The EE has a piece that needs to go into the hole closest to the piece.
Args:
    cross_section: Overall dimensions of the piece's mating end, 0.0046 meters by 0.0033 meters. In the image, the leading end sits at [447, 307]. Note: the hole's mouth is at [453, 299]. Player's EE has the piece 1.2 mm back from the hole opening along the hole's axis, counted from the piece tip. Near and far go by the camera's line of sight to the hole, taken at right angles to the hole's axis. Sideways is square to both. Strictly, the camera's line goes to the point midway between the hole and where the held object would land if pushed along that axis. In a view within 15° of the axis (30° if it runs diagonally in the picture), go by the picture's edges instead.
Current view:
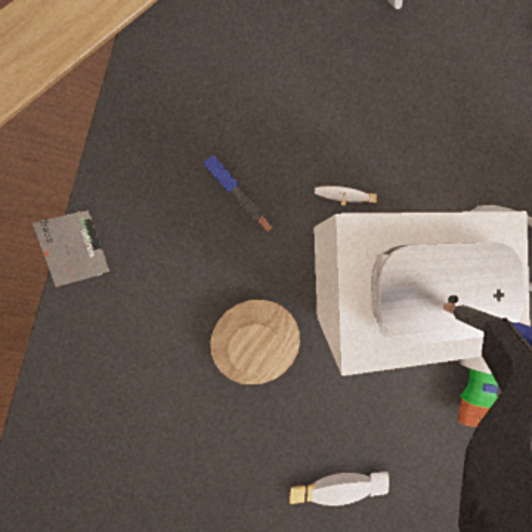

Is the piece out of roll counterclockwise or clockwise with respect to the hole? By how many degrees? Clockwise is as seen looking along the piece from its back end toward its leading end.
Can't tell exactly from this view: somewhere between 19° clockwise and 16° counterclockwise. I'd look again from closer, or from another side.

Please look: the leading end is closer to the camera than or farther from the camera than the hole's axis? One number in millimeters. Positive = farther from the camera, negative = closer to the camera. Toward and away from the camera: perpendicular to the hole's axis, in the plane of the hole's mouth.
-1.9

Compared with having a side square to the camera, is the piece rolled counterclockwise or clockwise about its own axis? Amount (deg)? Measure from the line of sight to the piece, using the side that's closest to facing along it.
Hard to tell from this view: somewhere between 9° counterclockwise and 43° counterclockwise. I'd look again from closer, or from another side.

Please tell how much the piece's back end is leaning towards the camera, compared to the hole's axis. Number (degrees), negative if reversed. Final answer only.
+1

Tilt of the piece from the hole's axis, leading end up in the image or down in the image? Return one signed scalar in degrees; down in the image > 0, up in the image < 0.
0

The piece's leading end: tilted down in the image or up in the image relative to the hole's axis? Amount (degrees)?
0°

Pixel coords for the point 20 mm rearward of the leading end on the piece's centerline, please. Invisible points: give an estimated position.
[476, 318]

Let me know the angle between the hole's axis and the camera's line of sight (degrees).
31

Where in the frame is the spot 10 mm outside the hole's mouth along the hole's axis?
[466, 303]

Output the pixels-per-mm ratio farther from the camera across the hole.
2.2

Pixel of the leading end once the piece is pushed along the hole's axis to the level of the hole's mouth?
[446, 306]

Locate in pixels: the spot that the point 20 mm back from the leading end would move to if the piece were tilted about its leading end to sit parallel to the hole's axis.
[476, 318]
